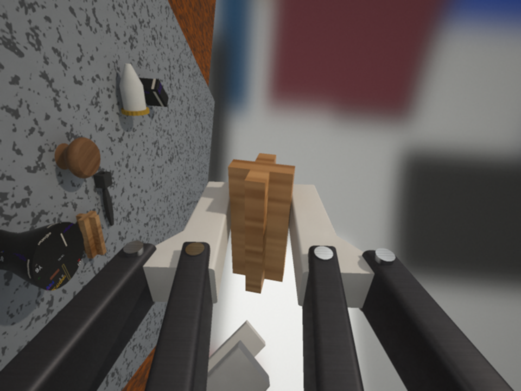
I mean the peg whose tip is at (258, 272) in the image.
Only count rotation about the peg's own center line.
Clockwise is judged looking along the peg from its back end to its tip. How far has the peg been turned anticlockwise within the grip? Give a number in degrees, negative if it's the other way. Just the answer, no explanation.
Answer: -11
